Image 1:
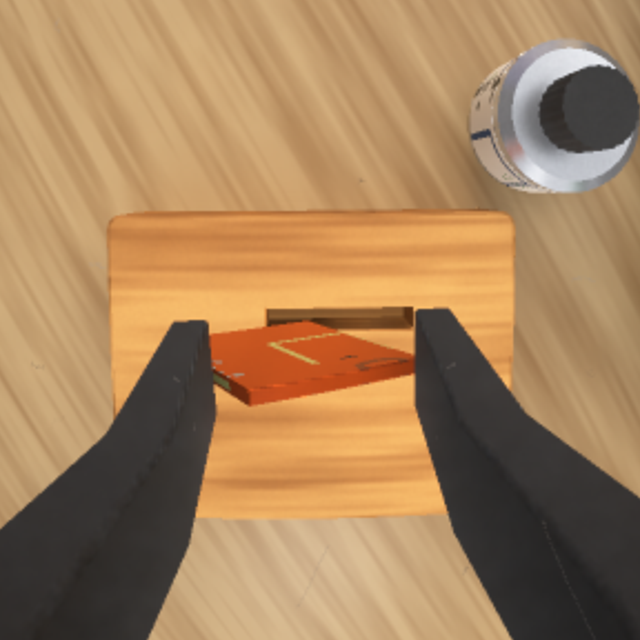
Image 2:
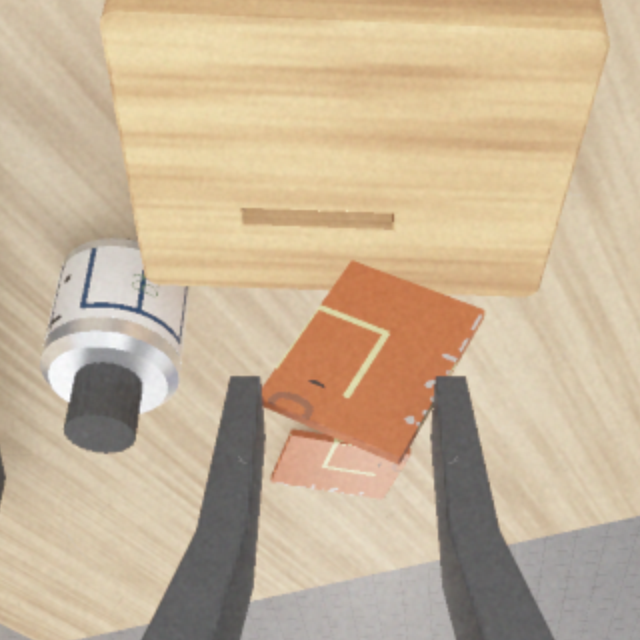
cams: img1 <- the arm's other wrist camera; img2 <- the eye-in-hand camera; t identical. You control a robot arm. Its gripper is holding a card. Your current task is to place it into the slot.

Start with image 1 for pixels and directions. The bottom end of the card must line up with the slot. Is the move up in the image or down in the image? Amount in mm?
0.2 mm up
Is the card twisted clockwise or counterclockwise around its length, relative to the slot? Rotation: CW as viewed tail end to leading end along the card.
Counterclockwise
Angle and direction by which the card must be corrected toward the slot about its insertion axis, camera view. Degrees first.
2° clockwise
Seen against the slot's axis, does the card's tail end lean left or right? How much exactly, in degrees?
27° right
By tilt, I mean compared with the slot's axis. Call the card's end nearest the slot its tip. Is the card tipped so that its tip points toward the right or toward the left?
Its tip points toward the left.
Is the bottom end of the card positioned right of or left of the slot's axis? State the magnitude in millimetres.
16.6 mm left
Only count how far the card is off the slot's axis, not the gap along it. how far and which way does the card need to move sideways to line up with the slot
16.6 mm right
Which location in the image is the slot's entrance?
(340, 319)
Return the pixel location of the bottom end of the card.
(239, 336)
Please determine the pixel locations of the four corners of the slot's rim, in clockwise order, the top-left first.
(266, 308), (413, 306), (413, 328), (266, 331)
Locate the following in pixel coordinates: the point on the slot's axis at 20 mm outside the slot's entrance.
(347, 342)
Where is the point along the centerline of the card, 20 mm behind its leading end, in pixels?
(296, 362)
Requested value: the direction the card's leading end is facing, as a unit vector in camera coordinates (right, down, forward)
[-0.44, 0.01, 0.90]
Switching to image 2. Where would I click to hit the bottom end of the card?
(417, 288)
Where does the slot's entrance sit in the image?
(318, 220)
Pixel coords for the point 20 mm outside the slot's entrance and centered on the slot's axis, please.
(315, 309)
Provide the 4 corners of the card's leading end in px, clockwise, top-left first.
(352, 259), (485, 309), (484, 317), (352, 268)
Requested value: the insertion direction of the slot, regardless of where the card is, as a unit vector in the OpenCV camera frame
[0.01, -0.83, 0.56]
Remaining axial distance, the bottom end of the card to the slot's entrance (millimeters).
14.7 mm
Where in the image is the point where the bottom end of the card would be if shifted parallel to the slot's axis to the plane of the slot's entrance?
(414, 223)
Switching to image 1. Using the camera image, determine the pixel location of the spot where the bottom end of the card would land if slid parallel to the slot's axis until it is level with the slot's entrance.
(245, 320)
